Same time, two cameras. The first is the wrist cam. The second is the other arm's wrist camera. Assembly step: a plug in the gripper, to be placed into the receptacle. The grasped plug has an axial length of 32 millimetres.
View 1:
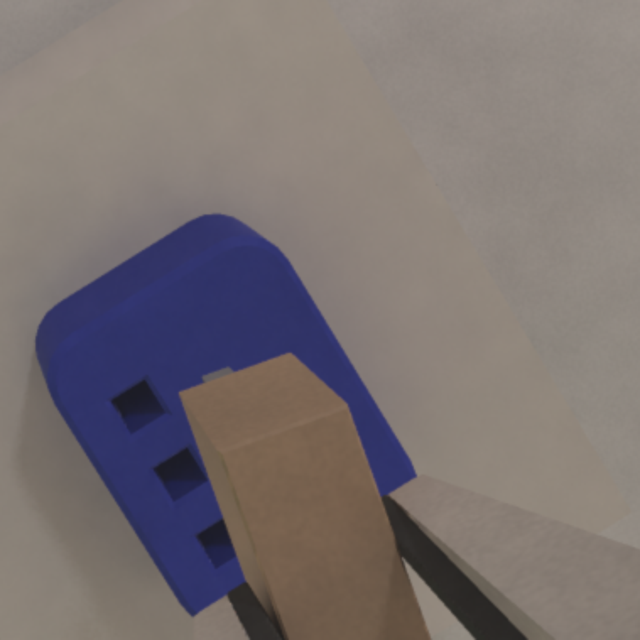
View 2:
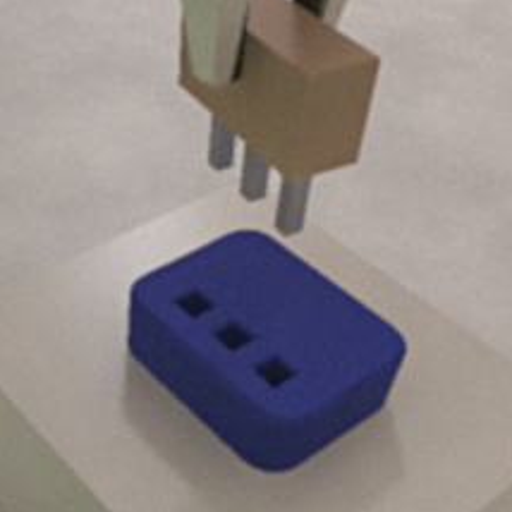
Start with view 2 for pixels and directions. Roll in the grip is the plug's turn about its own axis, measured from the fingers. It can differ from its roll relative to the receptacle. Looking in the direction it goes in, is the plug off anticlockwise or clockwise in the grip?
clockwise

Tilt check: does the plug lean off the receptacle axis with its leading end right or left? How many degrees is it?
3° right

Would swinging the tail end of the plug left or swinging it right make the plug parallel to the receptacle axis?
right

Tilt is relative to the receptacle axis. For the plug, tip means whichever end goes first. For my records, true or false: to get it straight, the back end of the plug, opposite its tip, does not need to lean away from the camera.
True

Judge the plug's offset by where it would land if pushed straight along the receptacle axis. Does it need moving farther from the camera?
No.

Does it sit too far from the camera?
Yes.

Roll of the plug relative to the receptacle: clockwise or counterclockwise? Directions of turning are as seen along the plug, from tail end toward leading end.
clockwise

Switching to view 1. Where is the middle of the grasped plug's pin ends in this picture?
(253, 477)

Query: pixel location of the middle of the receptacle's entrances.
(181, 476)

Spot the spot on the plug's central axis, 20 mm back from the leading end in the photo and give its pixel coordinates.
(308, 555)

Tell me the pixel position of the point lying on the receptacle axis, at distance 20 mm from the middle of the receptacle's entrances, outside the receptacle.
(221, 548)

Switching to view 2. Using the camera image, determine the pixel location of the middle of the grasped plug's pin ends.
(252, 195)

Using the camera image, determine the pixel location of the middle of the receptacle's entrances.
(233, 335)

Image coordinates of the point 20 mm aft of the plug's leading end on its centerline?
(265, 90)

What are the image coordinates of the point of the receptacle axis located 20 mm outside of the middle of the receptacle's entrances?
(248, 256)

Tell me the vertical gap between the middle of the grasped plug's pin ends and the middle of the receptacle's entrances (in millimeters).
25

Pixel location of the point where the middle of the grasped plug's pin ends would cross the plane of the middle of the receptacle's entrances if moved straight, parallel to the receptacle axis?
(234, 296)

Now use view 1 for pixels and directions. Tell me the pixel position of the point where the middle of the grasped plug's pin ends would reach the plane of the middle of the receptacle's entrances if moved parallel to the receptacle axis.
(198, 399)

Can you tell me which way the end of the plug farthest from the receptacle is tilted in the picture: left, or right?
Left

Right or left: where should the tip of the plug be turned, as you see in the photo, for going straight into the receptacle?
left
